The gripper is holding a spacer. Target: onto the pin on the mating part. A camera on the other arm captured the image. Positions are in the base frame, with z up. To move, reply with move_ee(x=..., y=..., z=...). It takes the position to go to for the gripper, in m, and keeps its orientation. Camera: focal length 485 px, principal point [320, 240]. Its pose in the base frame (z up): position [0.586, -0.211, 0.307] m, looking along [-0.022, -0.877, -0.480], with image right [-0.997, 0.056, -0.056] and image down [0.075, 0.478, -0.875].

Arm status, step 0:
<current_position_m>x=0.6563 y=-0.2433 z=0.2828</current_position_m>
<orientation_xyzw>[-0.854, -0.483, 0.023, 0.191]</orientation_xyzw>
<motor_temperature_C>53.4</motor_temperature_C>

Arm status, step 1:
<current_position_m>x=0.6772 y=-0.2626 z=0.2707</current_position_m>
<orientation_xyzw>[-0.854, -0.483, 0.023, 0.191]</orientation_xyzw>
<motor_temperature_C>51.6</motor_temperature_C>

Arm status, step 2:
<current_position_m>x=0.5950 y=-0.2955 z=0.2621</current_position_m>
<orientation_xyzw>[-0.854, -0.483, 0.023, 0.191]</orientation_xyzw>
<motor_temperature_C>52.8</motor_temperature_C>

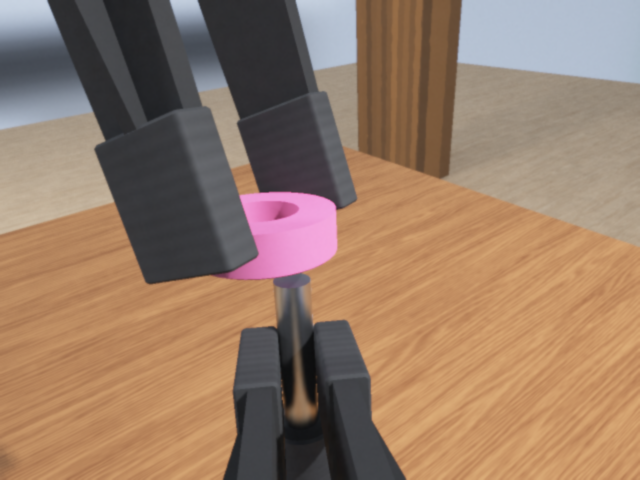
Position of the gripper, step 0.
x=0.6563 y=-0.2433 z=0.2828

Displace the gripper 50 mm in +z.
move_ee(x=0.5950, y=-0.2955, z=0.3121)
